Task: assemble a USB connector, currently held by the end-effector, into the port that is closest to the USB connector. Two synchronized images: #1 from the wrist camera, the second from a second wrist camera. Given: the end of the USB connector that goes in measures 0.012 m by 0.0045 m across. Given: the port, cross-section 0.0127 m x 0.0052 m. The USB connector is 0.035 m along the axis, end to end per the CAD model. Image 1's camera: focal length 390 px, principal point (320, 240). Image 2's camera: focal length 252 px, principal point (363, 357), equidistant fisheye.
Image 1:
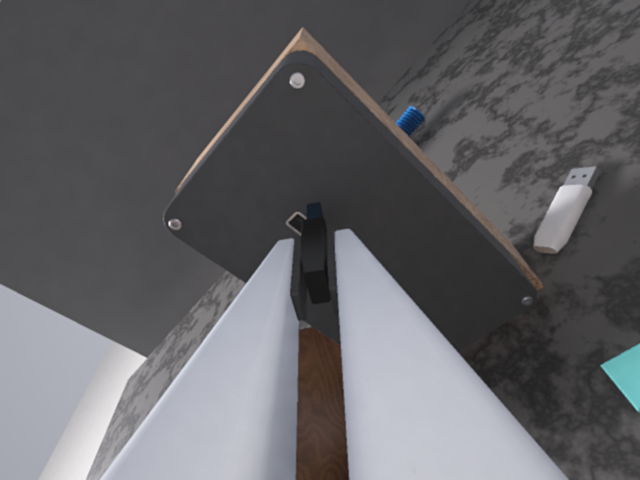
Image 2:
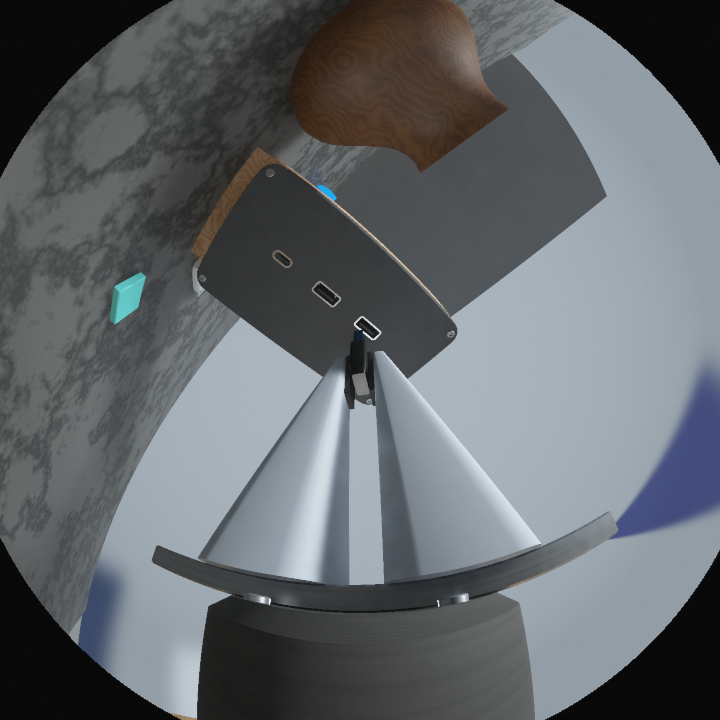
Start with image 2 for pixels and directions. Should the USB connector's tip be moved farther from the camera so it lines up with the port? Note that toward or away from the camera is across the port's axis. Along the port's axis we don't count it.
No
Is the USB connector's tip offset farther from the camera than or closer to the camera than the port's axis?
Farther
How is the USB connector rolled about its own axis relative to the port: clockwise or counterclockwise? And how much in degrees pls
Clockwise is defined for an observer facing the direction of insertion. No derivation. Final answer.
36 degrees clockwise
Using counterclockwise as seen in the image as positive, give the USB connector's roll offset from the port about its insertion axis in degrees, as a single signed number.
-36
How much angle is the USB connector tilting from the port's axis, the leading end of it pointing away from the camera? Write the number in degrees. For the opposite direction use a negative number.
0
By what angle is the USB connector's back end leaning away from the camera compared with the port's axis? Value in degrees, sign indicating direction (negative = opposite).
0
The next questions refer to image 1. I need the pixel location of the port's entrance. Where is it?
(306, 229)
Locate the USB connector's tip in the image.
(317, 218)
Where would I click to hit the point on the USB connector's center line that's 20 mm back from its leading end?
(317, 253)
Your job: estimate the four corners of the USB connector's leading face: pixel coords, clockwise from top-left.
(306, 203), (320, 201), (327, 232), (313, 234)
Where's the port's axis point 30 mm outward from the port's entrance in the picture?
(304, 286)
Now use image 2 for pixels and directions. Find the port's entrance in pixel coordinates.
(367, 328)
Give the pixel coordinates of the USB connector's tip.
(360, 340)
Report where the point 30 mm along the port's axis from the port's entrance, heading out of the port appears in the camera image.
(370, 361)
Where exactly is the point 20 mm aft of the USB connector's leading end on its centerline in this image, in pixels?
(360, 362)
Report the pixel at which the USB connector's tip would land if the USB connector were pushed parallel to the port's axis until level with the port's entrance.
(360, 338)
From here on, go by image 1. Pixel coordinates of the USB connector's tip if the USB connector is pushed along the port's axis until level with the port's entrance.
(317, 214)
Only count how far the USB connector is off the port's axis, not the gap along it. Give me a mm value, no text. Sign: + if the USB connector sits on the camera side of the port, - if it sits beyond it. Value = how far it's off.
6
